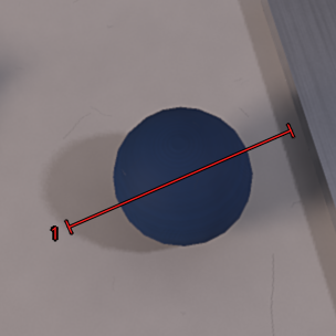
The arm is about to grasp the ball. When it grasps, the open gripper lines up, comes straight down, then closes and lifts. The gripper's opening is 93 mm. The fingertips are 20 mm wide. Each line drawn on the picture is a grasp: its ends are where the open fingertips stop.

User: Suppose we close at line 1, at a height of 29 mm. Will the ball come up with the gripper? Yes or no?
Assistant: Yes
